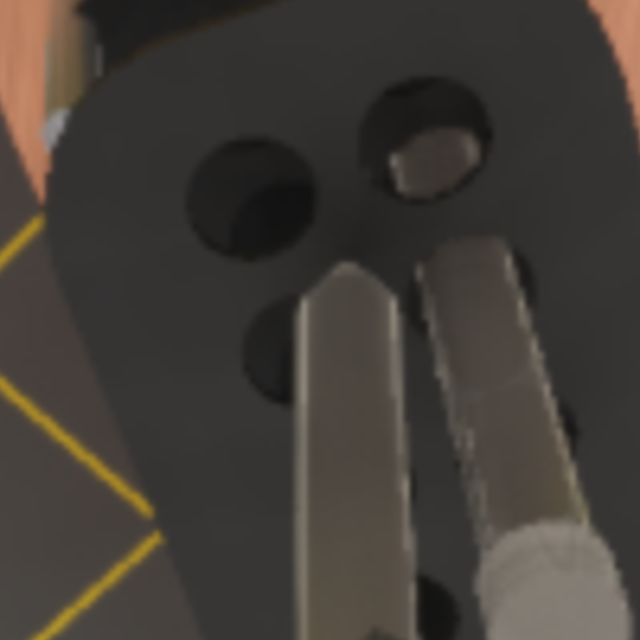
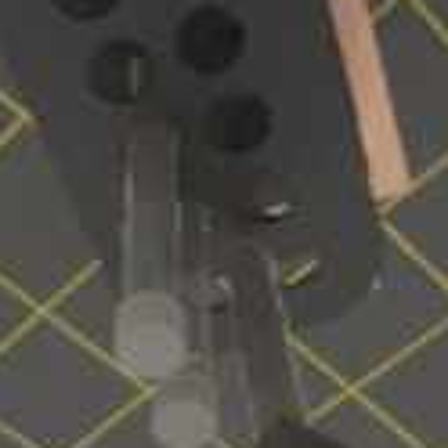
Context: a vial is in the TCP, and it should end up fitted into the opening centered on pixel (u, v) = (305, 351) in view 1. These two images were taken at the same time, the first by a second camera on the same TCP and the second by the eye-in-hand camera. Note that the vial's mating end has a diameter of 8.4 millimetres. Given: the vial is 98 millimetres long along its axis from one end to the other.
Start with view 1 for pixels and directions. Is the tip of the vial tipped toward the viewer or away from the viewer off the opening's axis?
toward

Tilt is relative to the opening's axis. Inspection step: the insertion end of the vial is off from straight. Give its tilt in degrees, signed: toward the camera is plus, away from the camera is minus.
2.6°

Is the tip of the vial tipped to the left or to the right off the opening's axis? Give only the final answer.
right

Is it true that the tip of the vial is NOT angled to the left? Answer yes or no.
yes

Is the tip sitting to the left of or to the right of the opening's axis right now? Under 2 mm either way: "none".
right

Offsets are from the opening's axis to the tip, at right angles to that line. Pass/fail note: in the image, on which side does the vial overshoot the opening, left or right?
Right

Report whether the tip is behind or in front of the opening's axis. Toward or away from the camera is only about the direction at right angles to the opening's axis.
in front
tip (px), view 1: [347, 272]
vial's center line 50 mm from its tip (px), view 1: [357, 611]
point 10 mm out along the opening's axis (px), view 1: [312, 404]
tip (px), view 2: [243, 243]
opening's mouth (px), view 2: [263, 197]
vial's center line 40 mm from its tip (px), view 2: [270, 375]
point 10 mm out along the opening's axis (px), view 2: [266, 228]
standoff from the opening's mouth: 1.9 mm
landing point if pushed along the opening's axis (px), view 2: [243, 237]
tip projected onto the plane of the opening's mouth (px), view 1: [345, 263]
